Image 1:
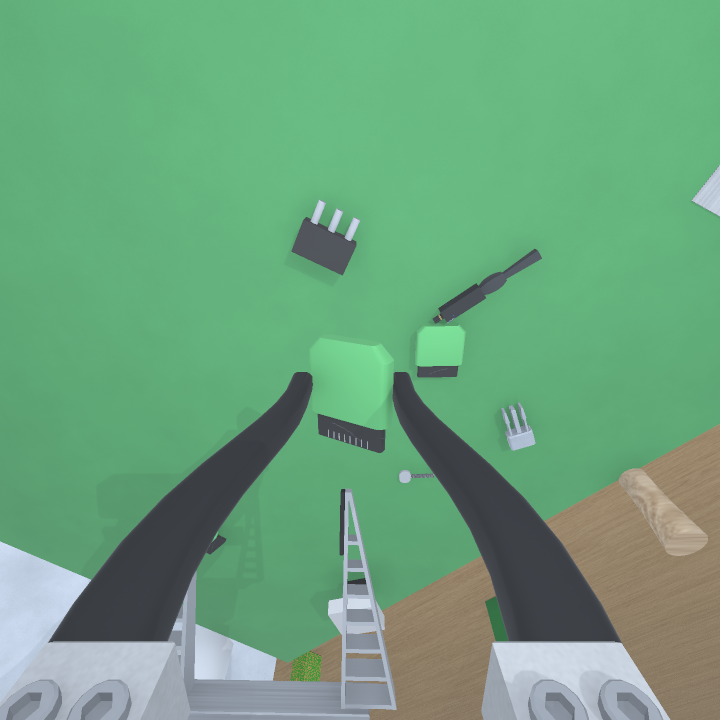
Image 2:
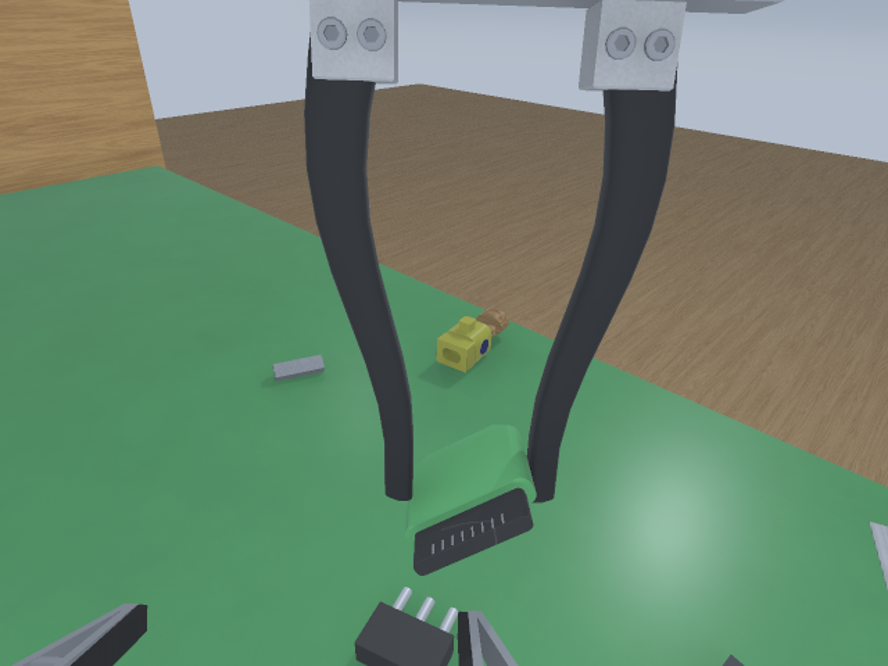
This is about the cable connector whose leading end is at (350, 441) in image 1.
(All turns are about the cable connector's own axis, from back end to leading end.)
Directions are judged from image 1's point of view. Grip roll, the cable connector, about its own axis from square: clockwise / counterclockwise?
Clockwise
